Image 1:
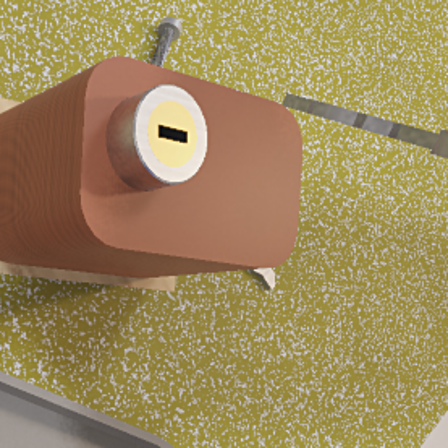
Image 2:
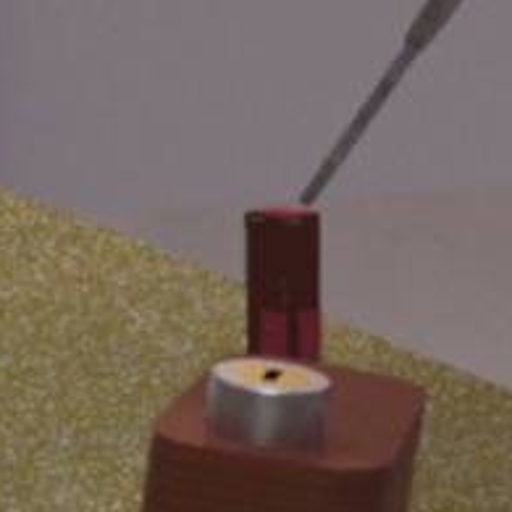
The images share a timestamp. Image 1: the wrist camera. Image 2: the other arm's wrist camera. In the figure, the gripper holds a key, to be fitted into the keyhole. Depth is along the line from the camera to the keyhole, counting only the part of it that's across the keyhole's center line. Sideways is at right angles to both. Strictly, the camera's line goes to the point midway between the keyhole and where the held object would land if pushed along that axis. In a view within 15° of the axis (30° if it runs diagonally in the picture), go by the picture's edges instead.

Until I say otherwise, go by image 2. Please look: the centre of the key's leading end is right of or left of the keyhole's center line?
Right

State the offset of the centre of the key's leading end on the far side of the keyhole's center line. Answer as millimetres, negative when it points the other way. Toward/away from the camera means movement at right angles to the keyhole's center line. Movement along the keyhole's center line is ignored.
-0.9
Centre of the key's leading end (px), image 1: [288, 100]
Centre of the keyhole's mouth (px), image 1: [172, 134]
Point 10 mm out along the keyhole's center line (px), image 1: [206, 123]
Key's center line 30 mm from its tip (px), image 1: [433, 141]
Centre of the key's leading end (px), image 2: [304, 203]
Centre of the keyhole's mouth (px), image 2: [271, 375]
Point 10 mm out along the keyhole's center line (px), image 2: [280, 320]
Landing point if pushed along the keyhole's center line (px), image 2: [277, 377]
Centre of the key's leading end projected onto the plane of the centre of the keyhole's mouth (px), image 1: [169, 138]
